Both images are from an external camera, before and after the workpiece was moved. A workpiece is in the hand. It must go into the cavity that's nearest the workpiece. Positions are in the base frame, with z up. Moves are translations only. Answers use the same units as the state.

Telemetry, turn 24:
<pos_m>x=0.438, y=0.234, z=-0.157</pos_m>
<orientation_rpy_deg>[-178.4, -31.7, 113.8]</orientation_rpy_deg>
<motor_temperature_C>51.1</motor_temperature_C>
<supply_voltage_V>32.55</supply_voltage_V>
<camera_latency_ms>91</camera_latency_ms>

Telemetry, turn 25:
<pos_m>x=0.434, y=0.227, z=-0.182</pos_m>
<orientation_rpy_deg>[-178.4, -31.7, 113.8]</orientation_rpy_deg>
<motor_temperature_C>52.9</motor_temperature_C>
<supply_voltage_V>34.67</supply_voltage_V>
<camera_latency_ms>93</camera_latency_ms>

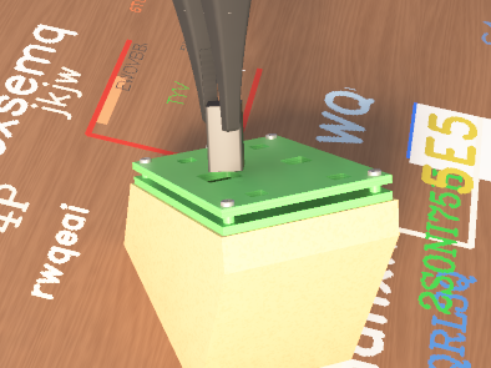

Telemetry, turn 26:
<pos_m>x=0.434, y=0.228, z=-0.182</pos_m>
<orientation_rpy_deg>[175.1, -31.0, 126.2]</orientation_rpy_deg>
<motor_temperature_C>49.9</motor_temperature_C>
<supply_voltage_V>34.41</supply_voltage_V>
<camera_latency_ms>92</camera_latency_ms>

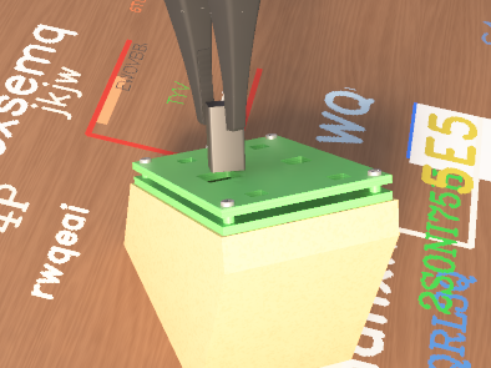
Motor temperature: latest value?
49.9 C
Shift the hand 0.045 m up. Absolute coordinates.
x=0.434, y=0.228, z=-0.137
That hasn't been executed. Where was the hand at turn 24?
x=0.438, y=0.234, z=-0.157
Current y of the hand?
0.228 m
